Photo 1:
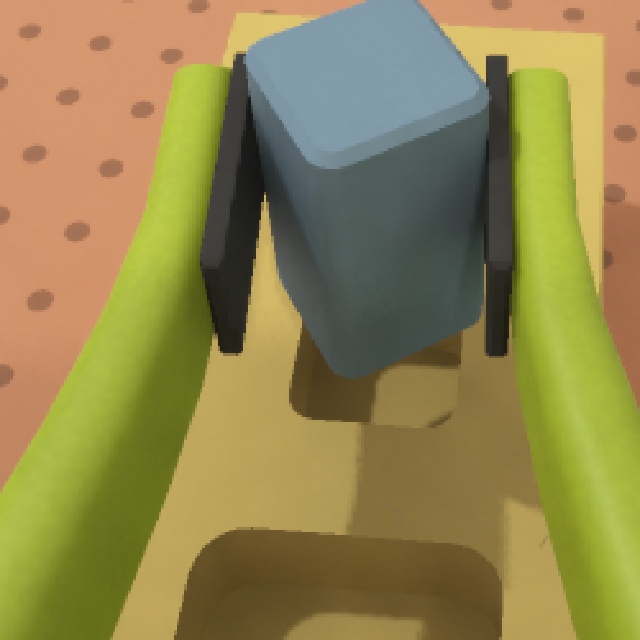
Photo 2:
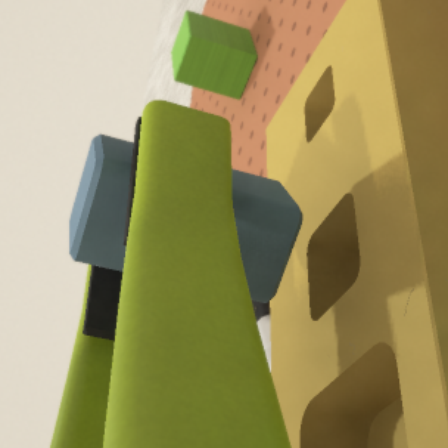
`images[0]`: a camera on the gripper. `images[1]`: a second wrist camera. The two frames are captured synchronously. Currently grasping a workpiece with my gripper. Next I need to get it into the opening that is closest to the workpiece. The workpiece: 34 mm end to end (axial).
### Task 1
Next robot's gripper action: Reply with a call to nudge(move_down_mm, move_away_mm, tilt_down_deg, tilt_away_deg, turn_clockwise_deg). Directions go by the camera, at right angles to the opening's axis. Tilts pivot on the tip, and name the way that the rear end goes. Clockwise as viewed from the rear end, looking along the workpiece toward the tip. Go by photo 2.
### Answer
nudge(0.4, 0.3, 0, 0, 34)
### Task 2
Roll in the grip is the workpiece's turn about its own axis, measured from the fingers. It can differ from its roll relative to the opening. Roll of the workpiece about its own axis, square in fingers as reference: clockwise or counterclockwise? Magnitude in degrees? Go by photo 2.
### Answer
Counterclockwise, 30 degrees
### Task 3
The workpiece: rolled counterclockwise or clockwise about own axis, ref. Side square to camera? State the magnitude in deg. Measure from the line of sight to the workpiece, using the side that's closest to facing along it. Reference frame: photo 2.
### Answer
Clockwise, 18 degrees
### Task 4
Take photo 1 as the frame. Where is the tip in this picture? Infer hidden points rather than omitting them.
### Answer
(380, 295)
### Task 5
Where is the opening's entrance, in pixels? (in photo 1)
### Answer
(379, 351)
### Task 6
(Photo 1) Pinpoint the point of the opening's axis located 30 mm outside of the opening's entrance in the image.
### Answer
(366, 176)
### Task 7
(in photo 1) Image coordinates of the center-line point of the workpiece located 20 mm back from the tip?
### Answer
(372, 171)
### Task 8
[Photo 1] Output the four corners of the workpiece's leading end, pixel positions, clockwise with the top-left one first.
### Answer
(282, 271), (410, 217), (479, 318), (345, 381)
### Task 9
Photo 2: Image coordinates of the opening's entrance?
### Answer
(331, 257)
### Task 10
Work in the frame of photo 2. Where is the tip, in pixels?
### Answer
(276, 241)
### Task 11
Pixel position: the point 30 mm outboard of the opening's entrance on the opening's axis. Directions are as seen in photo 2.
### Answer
(167, 217)
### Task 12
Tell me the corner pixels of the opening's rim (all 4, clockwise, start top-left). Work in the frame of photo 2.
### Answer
(352, 185), (362, 275), (311, 327), (306, 241)
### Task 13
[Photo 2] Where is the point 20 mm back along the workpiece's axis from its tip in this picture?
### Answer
(164, 214)
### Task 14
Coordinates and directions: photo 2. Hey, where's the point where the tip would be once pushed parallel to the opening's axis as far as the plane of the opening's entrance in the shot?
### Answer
(332, 254)
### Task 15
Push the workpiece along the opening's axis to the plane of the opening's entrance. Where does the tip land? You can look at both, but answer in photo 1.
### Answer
(383, 350)
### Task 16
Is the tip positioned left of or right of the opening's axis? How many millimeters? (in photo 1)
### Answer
Right, 1 mm
